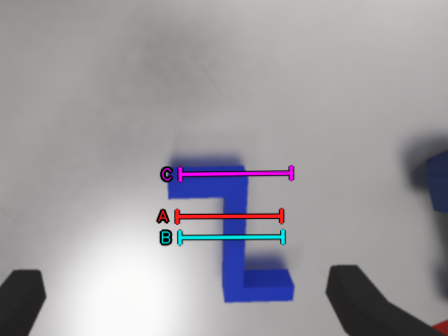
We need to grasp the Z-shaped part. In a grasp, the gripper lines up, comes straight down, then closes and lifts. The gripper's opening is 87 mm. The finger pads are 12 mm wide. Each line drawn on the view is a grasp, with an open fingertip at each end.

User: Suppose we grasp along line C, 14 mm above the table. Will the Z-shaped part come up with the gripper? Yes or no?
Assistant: No
